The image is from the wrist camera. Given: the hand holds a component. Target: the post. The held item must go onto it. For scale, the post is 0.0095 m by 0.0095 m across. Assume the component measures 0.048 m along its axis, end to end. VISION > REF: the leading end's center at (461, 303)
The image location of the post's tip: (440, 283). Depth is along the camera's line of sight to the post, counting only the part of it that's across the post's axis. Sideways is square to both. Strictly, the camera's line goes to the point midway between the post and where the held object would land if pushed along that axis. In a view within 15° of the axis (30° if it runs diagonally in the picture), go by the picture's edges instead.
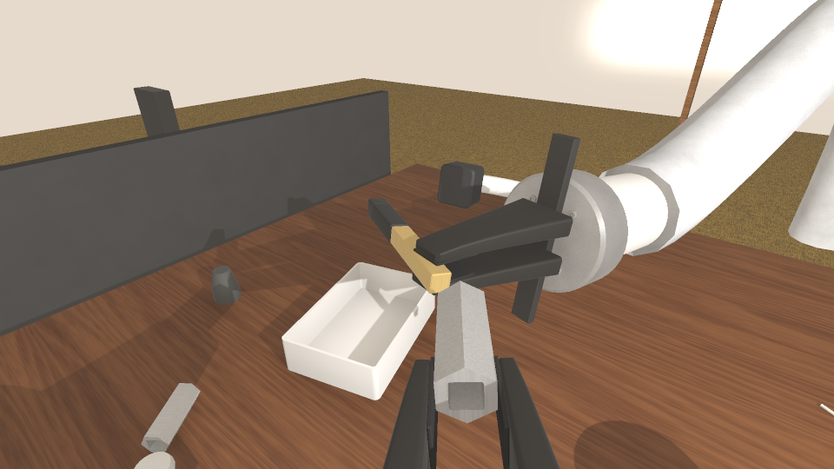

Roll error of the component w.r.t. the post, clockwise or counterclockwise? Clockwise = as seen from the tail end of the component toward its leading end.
counterclockwise
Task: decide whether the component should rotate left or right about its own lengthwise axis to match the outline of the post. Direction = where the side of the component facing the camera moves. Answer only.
right
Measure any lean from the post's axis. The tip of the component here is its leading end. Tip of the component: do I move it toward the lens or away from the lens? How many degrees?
Toward the lens, 18°
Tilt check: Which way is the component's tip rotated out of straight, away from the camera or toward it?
The tip is rotated 18° away from the camera.
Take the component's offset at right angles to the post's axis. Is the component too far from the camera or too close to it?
Too close to the camera, by 4 mm.
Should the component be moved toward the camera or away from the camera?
away from the camera
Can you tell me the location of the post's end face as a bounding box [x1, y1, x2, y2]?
[430, 274, 451, 293]
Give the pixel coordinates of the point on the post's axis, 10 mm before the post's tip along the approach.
(451, 296)
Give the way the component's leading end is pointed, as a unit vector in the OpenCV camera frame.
[0.07, -0.39, 0.92]
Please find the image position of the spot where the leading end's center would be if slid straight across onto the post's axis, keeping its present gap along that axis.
(463, 311)
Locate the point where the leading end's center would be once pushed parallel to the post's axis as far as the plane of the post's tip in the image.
(438, 276)
